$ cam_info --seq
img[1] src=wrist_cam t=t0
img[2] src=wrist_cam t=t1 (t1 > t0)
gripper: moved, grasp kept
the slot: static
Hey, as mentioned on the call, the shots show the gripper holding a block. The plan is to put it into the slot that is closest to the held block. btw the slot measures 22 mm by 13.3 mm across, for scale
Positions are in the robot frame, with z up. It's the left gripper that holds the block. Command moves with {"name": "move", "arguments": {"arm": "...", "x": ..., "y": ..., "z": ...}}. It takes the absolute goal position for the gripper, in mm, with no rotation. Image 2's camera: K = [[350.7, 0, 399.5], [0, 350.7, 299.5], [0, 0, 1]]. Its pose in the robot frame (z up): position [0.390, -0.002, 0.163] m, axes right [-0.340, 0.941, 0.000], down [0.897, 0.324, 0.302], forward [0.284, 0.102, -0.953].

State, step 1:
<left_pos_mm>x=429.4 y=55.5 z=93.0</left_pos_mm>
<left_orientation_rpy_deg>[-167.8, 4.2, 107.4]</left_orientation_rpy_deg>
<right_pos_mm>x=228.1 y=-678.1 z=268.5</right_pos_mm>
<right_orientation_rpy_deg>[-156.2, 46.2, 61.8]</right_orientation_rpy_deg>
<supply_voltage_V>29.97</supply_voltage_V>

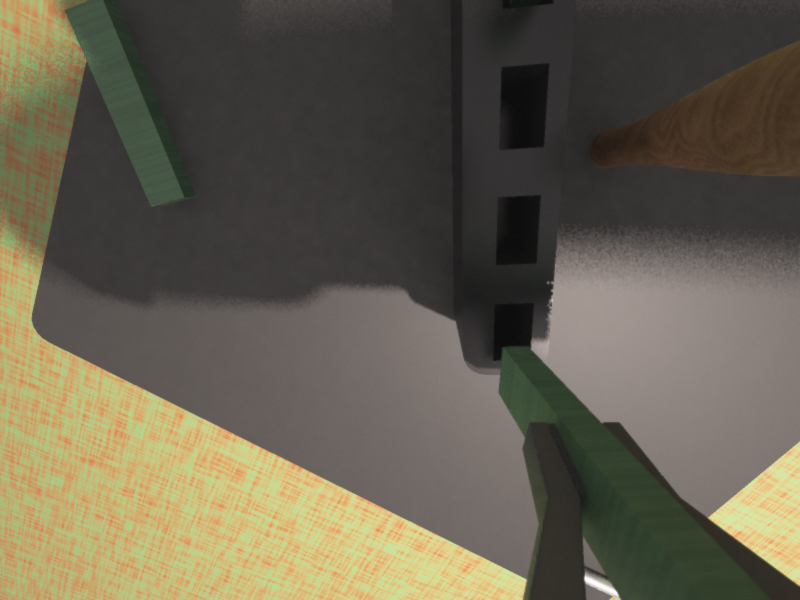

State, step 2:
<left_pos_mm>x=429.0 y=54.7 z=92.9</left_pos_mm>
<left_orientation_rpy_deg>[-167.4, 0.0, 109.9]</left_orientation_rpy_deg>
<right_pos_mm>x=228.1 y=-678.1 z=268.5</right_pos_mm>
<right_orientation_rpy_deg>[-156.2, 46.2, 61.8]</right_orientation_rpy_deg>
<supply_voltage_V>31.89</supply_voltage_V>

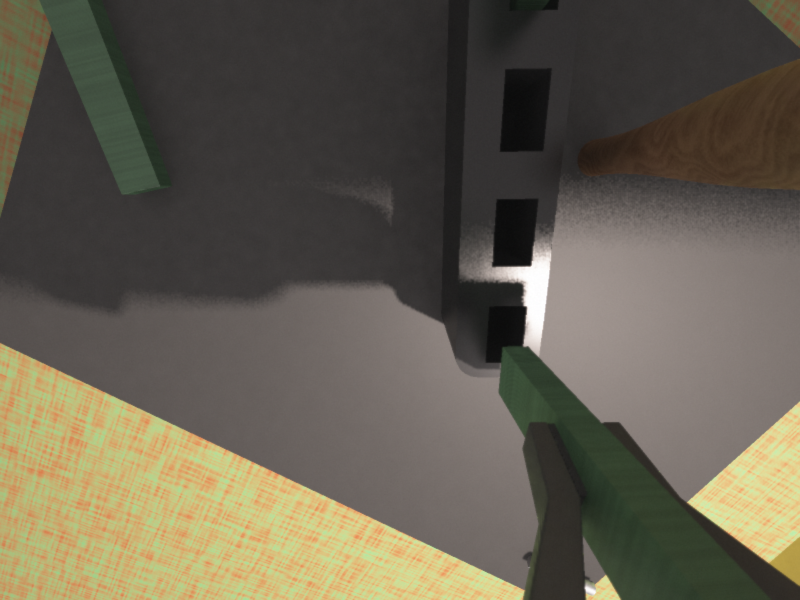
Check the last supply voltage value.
31.89 V
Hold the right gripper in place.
{"name": "move", "arguments": {"arm": "right", "x": 228.1, "y": -678.1, "z": 268.5}}
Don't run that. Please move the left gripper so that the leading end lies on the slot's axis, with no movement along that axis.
{"name": "move", "arguments": {"arm": "left", "x": 421.6, "y": 52.2, "z": 92.9}}
